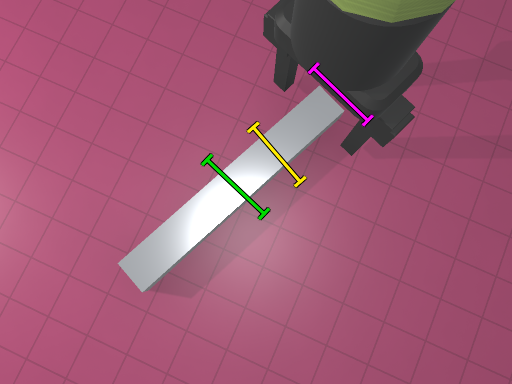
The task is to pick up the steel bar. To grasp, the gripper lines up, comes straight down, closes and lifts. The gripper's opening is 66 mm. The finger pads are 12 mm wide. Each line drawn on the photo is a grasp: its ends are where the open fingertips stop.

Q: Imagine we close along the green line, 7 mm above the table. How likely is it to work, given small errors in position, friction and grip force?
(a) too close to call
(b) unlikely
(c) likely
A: c
